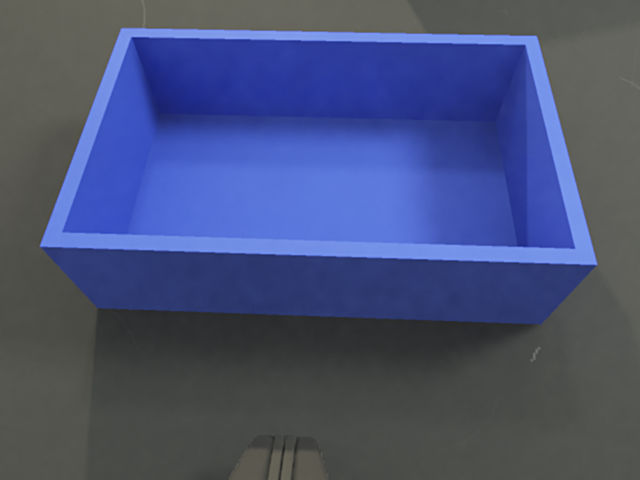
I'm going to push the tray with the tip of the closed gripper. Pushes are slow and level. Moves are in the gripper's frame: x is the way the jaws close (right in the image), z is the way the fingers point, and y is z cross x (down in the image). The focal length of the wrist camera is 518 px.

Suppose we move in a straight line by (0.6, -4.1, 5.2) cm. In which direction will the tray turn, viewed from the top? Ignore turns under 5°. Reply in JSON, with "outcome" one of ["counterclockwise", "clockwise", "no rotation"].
{"outcome": "no rotation"}

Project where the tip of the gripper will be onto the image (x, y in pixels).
(320, 206)

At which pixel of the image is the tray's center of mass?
(321, 179)

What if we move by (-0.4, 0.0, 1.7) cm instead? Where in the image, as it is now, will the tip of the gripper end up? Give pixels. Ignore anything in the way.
(276, 397)

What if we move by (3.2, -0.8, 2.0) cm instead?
(416, 368)

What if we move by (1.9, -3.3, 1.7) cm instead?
(372, 285)

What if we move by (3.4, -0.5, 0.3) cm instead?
(435, 422)
